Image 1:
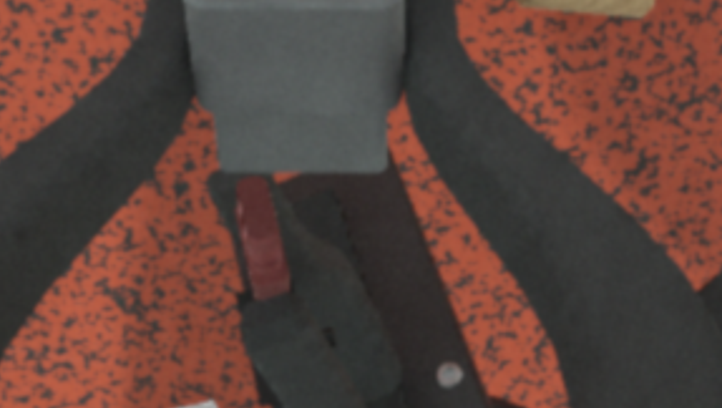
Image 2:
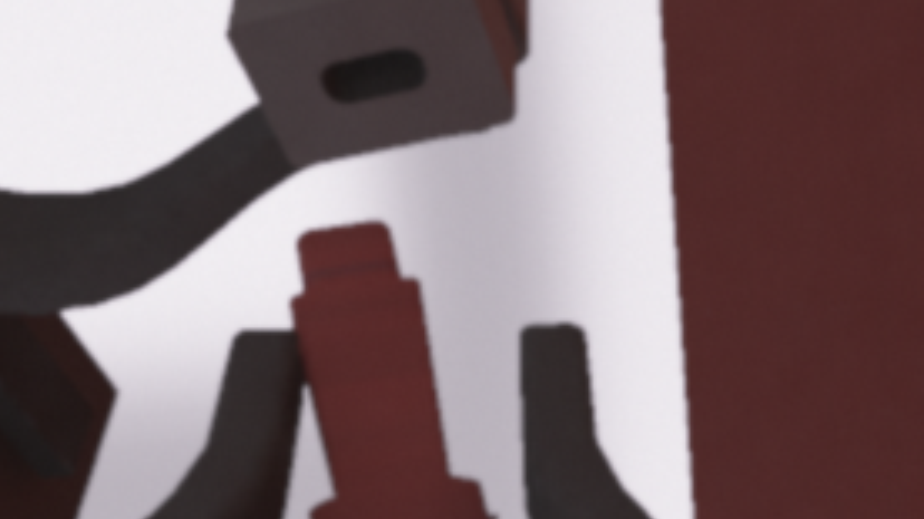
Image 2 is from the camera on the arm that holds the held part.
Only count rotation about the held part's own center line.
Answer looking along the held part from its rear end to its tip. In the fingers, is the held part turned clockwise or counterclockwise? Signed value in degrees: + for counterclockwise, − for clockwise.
0
